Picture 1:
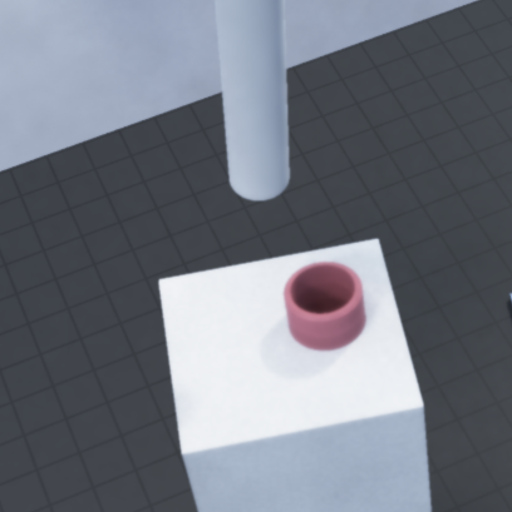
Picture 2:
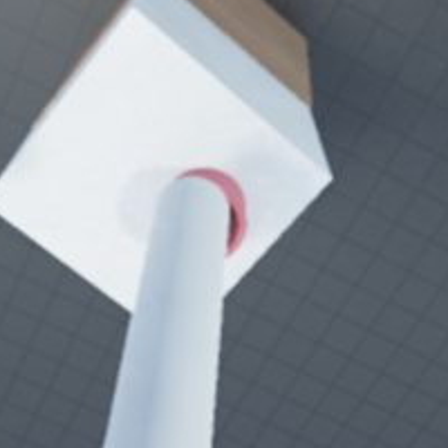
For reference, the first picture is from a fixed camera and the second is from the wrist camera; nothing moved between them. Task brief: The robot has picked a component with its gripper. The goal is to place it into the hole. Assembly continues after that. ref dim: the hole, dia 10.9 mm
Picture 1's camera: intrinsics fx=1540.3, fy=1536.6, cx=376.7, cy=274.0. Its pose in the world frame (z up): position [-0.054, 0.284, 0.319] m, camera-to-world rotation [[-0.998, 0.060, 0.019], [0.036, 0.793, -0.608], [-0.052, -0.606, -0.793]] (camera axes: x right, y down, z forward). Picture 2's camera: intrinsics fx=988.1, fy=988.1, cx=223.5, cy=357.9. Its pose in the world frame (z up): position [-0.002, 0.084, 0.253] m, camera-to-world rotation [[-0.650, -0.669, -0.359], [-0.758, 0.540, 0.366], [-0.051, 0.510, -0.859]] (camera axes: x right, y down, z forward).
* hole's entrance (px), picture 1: (322, 289)
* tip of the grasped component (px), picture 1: (259, 176)
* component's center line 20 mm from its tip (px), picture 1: (254, 93)
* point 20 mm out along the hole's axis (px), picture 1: (310, 205)
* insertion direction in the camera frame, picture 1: [0.07, 0.67, 0.74]
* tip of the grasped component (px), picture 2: (192, 210)
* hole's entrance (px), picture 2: (203, 225)
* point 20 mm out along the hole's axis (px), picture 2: (200, 276)
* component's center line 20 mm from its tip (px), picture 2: (179, 295)
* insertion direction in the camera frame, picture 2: [0.00, -0.46, 0.89]
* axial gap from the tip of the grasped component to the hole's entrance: 21.6 mm
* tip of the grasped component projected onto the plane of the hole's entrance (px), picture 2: (196, 162)
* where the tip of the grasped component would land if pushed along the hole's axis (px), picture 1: (275, 267)

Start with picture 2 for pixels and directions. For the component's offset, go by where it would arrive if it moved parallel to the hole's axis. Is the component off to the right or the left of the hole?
It's off to the left.

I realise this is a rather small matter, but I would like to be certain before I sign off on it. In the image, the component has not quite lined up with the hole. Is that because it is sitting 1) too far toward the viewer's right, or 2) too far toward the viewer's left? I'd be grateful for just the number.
2

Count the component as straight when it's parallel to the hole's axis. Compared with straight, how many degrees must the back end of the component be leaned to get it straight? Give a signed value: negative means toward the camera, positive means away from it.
-9°

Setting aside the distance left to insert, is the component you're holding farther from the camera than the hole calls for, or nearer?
Nearer

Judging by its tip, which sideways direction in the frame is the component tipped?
Right

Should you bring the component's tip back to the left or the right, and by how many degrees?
The left, 2°

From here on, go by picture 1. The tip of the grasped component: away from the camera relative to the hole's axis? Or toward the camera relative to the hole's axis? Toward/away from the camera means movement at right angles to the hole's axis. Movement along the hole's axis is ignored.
away
